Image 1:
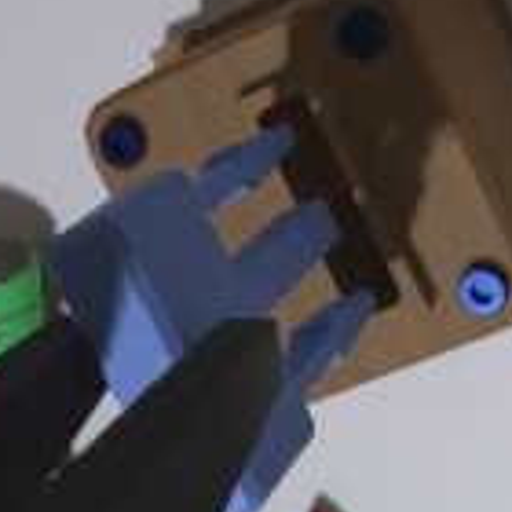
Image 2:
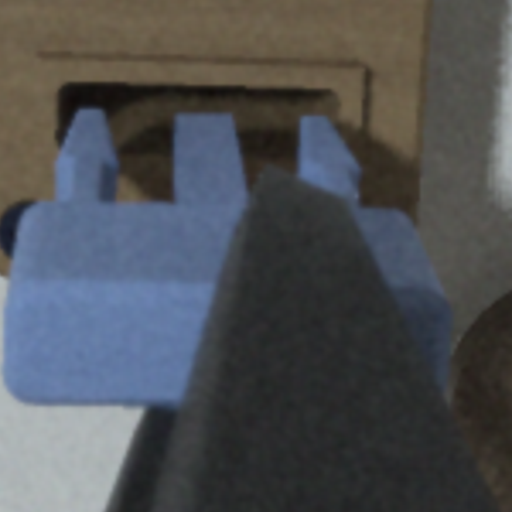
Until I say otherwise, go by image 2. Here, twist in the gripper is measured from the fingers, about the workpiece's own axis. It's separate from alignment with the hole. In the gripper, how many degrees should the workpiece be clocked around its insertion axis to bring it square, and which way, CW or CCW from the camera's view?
22.4° CW

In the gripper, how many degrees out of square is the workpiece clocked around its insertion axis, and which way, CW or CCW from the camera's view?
22.4° CCW
